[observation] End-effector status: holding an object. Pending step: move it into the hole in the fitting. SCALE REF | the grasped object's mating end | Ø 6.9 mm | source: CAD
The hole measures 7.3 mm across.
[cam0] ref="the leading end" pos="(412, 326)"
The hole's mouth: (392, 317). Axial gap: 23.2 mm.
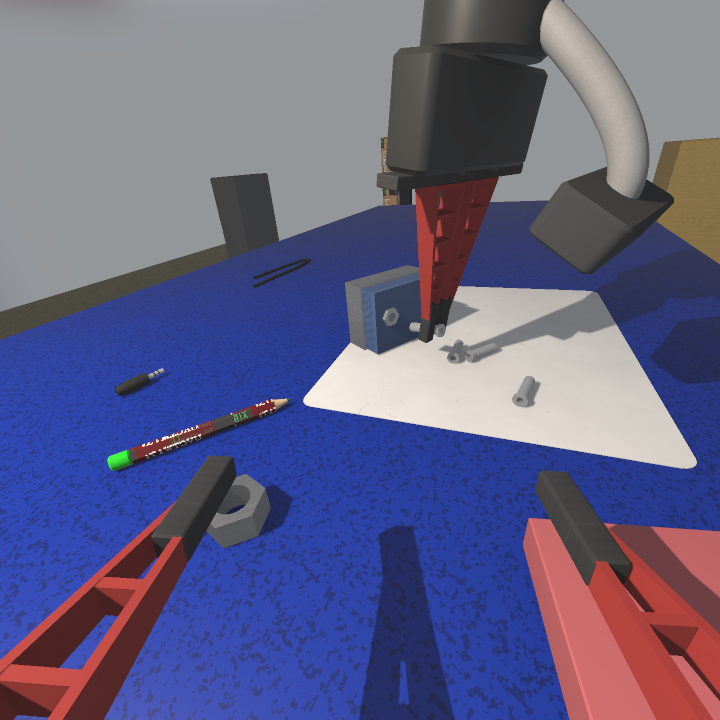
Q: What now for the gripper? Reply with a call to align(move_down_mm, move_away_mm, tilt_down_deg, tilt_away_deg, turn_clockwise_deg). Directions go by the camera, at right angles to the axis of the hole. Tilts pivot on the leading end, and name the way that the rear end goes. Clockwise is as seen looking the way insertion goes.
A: align(-0.8, -0.6, 11, -1, 0)
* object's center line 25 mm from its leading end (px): (440, 330)
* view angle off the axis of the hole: 44.8 degrees
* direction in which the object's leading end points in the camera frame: [-0.67, -0.17, 0.73]
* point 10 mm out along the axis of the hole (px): (400, 320)
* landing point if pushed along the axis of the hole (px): (392, 318)
